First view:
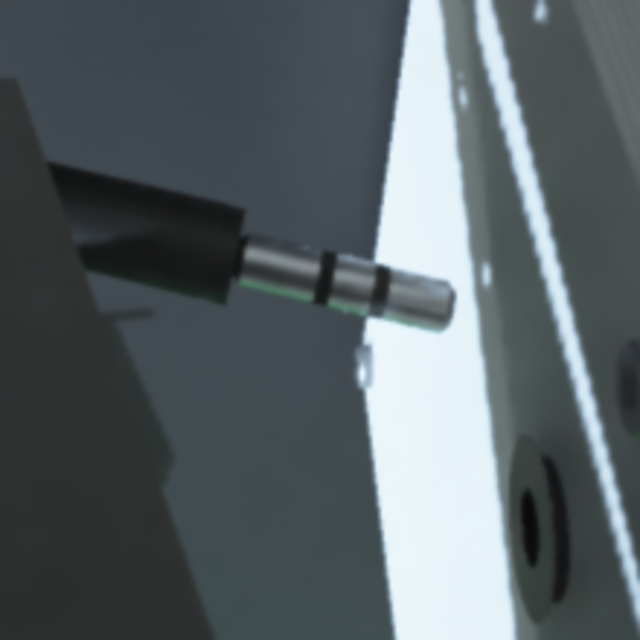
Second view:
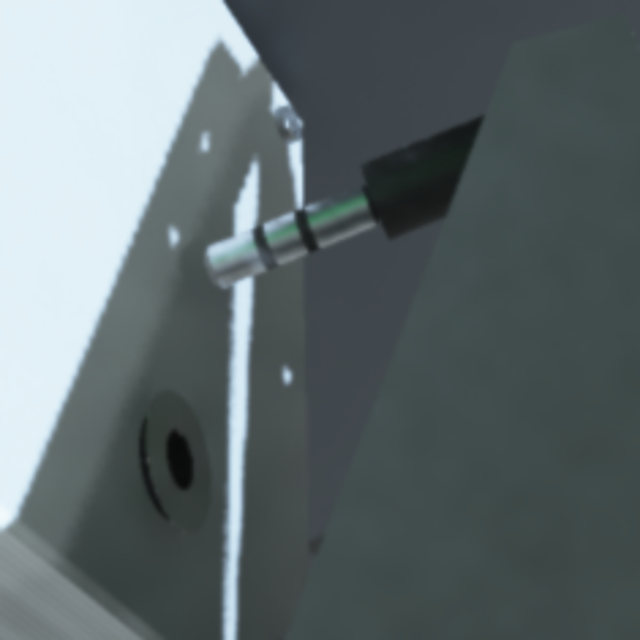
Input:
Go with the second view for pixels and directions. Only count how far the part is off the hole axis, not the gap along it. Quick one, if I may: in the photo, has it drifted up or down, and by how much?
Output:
Up, 12.5 mm
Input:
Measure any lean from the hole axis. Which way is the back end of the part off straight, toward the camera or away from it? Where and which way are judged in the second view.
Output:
Away from the camera, by 11°.
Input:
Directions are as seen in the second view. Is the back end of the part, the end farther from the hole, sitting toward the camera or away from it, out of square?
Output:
Away from it
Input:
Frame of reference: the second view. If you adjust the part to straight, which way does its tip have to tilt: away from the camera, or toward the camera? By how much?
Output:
Away from the camera, 11 degrees
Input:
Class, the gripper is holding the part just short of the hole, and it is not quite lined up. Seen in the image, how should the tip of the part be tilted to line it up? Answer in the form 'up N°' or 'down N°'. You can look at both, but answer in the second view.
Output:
up 5°
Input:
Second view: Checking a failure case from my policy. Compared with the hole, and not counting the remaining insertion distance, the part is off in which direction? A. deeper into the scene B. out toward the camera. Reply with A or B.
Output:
A
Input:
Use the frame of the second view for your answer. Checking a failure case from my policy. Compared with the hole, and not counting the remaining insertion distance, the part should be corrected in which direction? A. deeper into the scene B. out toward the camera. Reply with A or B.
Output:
B
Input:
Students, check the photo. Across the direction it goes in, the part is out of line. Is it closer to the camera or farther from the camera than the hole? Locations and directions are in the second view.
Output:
Farther
